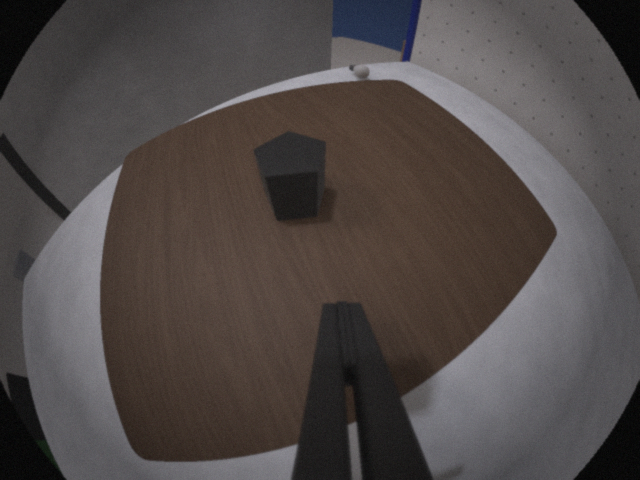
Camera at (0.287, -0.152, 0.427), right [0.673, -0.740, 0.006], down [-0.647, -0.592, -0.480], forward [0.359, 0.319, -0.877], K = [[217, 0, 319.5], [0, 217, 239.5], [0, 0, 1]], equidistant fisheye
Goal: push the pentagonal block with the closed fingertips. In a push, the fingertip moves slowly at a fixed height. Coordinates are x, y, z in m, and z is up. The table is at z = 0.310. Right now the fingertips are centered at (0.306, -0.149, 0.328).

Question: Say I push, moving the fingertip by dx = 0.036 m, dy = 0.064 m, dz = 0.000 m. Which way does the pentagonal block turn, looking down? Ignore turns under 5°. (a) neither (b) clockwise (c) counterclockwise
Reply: a

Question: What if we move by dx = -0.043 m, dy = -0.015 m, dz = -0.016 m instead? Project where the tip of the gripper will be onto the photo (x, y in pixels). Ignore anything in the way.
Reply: (302, 397)

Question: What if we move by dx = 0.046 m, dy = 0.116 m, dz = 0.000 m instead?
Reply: (258, 152)

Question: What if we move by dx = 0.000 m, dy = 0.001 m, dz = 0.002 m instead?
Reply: (340, 312)

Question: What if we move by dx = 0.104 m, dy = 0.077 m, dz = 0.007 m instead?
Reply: (349, 131)

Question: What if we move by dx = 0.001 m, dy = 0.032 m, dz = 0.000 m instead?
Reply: (291, 267)
